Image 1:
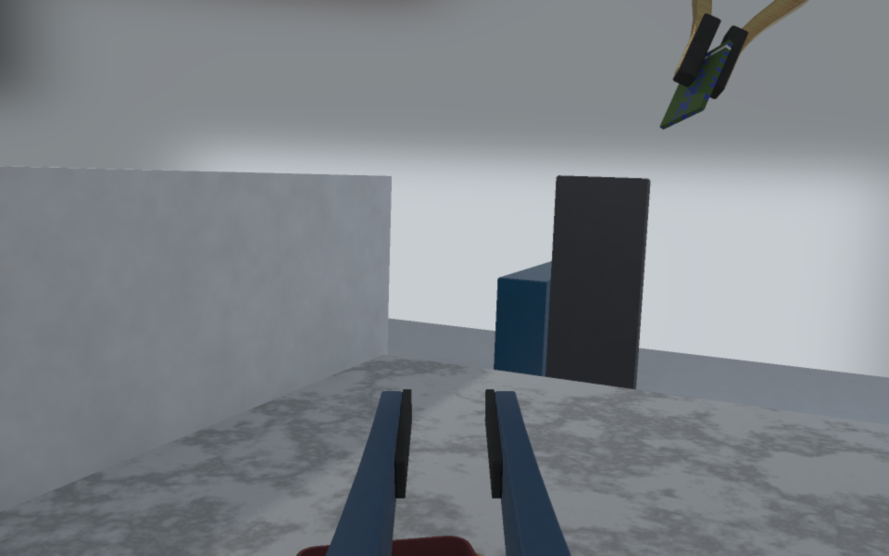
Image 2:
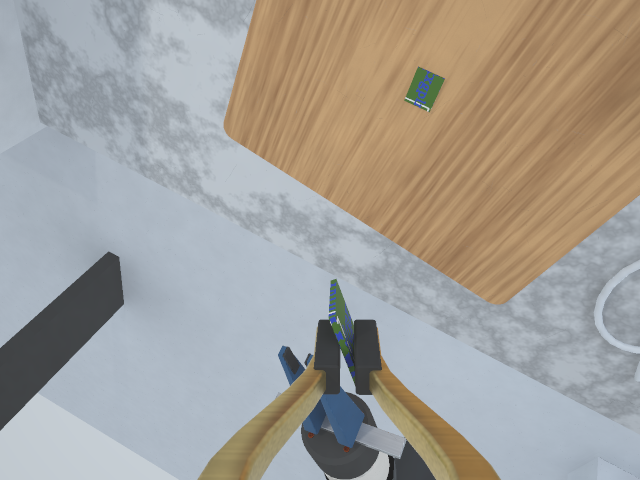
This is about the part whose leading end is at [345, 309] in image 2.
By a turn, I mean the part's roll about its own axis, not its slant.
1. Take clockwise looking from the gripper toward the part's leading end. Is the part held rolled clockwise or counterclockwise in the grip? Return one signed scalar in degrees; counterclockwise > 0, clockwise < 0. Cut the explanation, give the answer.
19.5
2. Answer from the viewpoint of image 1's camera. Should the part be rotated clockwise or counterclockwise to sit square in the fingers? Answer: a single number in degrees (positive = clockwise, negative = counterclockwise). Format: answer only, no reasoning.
-19.5
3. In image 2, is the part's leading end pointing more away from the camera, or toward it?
Away
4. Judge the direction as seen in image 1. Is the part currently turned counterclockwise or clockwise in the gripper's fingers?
Clockwise
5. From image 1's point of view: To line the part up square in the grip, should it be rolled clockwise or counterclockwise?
Counterclockwise
